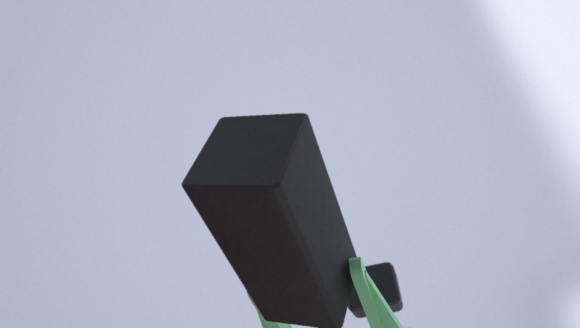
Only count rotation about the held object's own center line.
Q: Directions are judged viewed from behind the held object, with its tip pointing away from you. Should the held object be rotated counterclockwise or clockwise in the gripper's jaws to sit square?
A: Clockwise
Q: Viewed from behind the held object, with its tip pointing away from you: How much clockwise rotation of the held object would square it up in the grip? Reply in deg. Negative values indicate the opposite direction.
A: 17
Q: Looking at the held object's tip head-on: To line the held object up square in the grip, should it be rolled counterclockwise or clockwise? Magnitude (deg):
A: Counterclockwise, 17°
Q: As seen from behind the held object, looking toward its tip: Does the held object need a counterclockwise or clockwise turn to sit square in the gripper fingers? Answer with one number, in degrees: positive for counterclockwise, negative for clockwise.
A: -17
